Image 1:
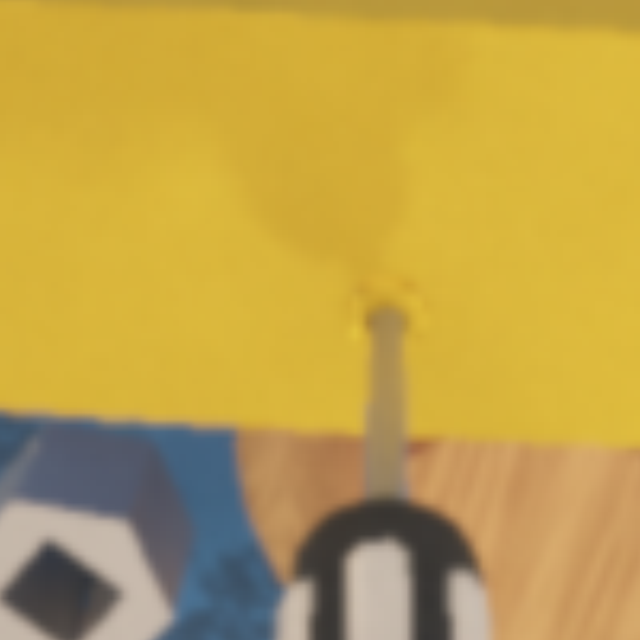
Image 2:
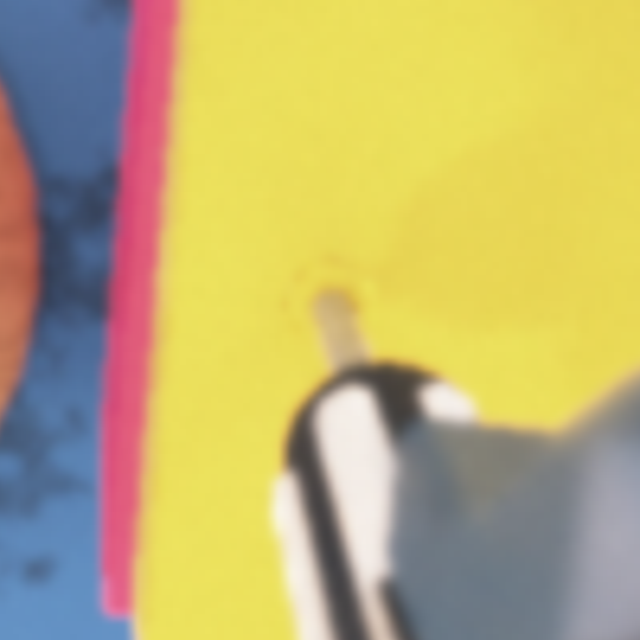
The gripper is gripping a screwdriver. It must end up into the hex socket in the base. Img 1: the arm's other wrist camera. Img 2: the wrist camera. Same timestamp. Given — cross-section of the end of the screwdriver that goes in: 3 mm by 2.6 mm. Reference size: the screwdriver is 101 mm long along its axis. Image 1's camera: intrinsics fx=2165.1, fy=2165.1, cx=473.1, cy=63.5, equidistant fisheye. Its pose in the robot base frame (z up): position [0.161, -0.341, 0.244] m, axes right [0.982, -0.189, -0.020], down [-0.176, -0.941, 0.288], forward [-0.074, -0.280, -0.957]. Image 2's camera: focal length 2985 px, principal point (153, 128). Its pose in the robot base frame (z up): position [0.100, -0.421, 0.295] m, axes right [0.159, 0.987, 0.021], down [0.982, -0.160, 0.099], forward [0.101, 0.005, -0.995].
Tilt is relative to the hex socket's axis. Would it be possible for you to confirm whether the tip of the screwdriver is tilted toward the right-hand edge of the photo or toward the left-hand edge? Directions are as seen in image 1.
It is tilted toward the left-hand edge.

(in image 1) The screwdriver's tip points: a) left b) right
a

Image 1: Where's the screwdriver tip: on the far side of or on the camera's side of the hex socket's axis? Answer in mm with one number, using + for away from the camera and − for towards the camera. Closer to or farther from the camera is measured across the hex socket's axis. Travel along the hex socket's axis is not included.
0.1

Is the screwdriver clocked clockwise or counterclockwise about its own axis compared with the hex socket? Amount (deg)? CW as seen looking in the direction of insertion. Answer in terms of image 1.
Can't tell exactly from this view: probably between 19° clockwise and 18° counterclockwise. A closer look or another angle would help.

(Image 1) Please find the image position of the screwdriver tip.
(386, 321)

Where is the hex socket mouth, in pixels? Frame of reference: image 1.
(386, 319)

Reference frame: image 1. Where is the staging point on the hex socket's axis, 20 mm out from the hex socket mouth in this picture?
(370, 427)

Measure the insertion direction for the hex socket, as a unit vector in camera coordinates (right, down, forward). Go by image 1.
[0.02, -0.29, 0.96]

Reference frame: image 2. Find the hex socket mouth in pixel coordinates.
(332, 307)

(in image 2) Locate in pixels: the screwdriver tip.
(331, 309)

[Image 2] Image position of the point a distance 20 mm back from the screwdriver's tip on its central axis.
(354, 374)

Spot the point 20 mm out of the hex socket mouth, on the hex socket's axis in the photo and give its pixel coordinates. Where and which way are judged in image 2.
(356, 356)

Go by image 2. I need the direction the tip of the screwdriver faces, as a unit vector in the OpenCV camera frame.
[-0.02, -0.16, 0.99]

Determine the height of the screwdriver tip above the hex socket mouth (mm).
0.2

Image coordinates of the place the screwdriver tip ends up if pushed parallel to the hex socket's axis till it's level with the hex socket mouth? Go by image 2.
(331, 308)

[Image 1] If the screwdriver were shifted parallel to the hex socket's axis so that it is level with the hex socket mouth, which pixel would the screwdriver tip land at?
(386, 320)
